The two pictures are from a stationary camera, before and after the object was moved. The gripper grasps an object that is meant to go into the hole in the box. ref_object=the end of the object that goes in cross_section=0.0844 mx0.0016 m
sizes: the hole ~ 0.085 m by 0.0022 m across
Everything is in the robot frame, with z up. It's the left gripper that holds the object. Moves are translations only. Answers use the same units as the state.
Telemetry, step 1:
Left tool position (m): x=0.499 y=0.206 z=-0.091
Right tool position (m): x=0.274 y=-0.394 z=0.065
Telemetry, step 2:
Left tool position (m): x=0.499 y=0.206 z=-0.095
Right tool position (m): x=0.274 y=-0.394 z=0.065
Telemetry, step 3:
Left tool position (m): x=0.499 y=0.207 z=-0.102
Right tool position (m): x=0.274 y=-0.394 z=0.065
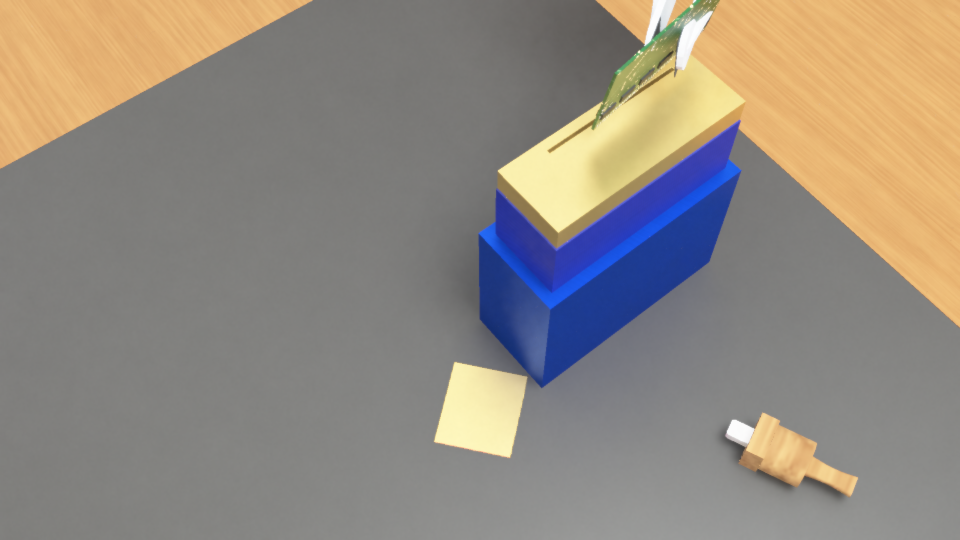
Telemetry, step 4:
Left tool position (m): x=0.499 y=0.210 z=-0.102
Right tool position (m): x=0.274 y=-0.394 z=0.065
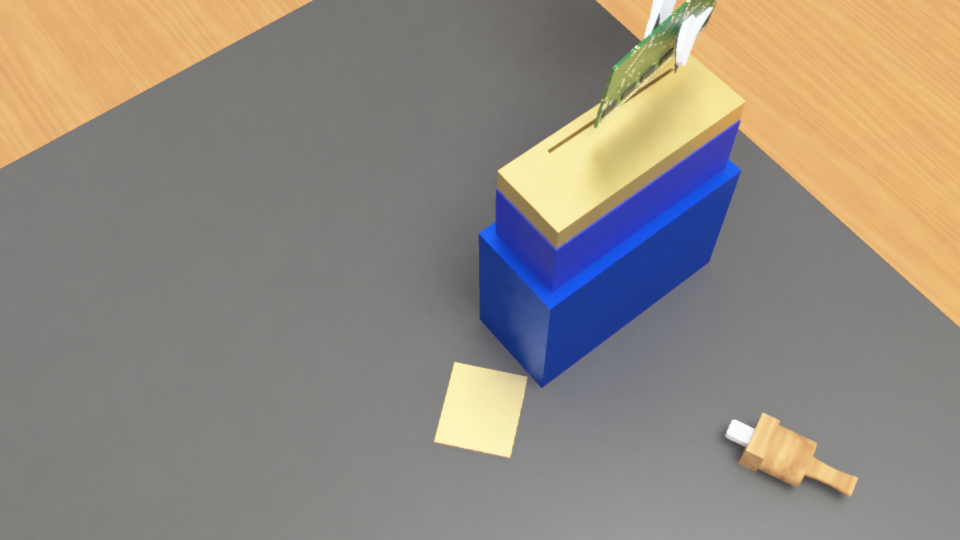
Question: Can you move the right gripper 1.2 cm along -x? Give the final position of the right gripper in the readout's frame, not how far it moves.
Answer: x=0.262 y=-0.394 z=0.065
